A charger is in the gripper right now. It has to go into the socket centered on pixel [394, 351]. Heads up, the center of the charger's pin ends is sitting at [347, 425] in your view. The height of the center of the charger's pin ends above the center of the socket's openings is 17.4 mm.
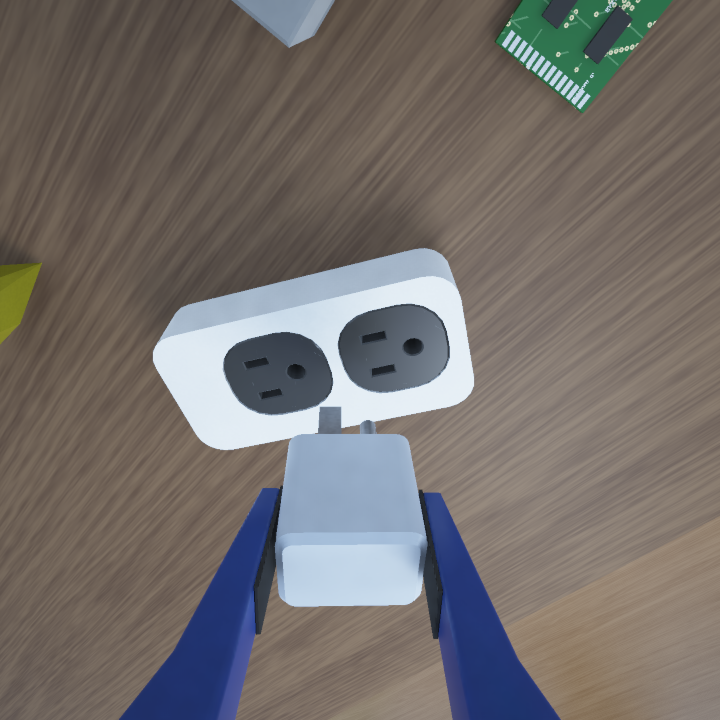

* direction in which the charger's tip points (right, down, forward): [-0.03, -0.50, 0.87]
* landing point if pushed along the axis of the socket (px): [348, 389]

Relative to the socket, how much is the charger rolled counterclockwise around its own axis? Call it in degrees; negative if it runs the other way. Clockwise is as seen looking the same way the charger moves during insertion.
-16

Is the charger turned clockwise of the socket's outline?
Yes.

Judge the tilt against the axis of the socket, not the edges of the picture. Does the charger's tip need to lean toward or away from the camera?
It needs to lean toward the camera.

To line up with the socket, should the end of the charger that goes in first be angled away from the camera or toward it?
toward

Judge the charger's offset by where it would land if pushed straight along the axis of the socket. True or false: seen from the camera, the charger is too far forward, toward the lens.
False

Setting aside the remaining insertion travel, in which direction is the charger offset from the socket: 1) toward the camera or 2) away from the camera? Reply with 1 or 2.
2

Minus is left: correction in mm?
14.9 mm

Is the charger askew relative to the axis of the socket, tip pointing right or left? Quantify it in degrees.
left, 2°

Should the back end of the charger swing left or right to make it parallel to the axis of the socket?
left
